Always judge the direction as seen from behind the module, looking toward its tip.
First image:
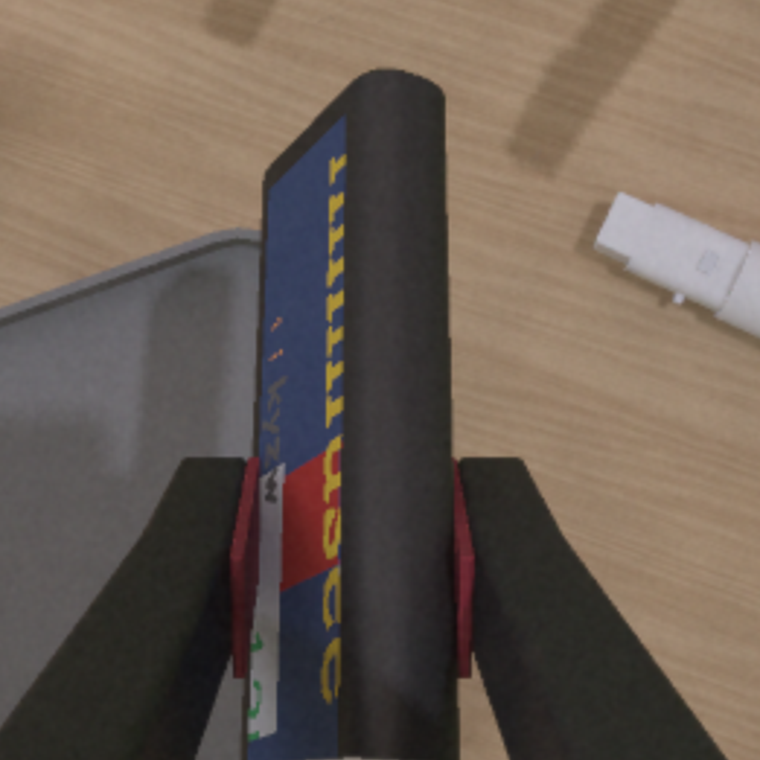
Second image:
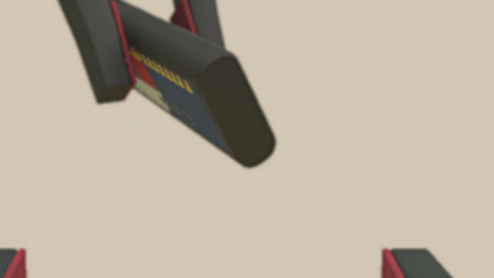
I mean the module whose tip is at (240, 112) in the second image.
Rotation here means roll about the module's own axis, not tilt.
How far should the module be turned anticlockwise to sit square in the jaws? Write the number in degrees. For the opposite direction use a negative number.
28
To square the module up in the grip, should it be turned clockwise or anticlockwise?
Anticlockwise
